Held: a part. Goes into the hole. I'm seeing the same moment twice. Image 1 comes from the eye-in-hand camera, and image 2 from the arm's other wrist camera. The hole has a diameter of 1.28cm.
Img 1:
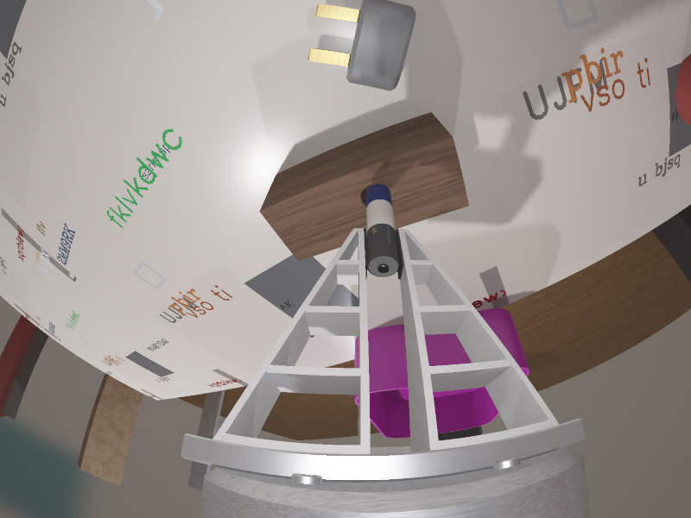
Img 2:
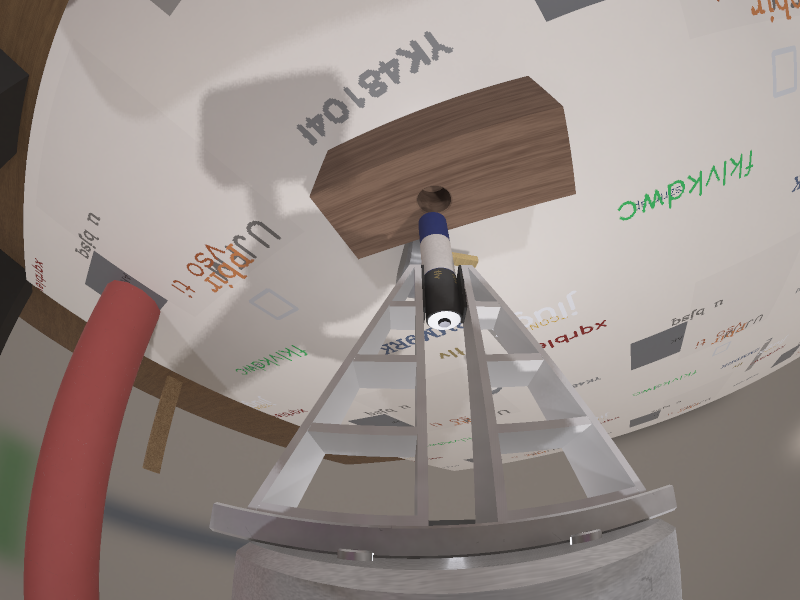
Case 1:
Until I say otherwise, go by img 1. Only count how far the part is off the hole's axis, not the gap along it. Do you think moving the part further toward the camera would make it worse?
Yes
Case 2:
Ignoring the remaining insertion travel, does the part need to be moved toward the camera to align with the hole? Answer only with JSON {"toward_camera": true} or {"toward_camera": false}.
{"toward_camera": false}
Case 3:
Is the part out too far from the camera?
No
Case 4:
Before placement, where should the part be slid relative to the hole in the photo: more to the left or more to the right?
It should be slid more to the left.
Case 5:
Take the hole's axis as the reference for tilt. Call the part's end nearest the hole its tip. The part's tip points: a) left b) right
b
